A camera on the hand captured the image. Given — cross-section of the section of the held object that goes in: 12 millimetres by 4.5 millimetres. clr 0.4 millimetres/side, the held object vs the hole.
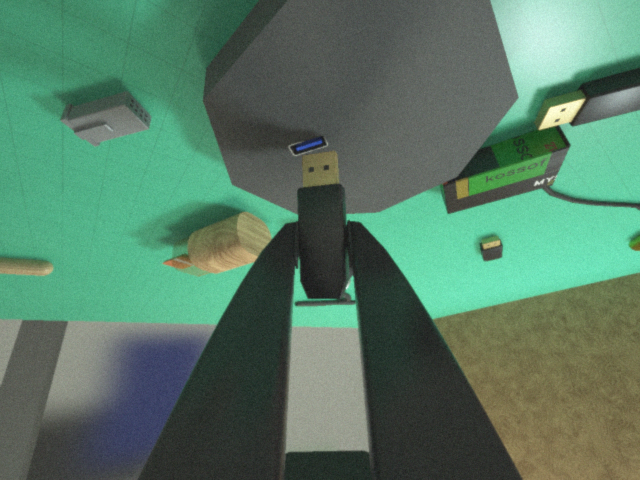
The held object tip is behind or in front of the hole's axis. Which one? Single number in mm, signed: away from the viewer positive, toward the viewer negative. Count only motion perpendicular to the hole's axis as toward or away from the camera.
0
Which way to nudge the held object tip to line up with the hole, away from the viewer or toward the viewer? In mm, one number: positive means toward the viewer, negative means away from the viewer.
0
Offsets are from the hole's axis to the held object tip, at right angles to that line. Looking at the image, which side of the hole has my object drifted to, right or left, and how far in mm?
Right, 4 mm
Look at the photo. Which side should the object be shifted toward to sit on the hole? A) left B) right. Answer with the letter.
A
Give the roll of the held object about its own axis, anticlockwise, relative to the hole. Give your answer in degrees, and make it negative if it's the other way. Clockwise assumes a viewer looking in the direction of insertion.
-2.2
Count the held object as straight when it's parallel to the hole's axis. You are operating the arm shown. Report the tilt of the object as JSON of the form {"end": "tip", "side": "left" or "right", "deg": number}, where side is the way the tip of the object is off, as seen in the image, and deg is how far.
{"end": "tip", "side": "right", "deg": 3.7}
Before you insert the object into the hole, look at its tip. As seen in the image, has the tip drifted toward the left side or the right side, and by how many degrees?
The right side, 3.7 degrees
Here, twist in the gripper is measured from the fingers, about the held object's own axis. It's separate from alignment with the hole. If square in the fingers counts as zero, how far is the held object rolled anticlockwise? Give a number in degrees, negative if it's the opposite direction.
14.6
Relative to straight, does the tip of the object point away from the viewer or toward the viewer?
toward
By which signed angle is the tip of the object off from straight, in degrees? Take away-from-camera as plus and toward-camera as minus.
-19.4°
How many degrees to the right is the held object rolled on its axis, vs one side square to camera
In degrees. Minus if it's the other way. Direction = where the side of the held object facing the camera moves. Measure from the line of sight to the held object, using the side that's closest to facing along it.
-14.5
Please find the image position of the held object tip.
[319, 154]
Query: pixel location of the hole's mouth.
[308, 145]
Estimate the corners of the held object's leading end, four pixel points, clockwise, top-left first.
[301, 155], [335, 150], [337, 154], [305, 159]
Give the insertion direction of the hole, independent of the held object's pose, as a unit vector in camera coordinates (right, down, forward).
[-0.09, -0.90, 0.42]
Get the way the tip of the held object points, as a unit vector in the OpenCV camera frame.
[-0.04, -0.99, 0.09]
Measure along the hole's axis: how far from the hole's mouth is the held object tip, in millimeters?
4 mm
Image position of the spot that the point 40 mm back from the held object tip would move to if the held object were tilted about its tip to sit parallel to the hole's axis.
[332, 260]
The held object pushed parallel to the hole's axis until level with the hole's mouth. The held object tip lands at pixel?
[318, 145]
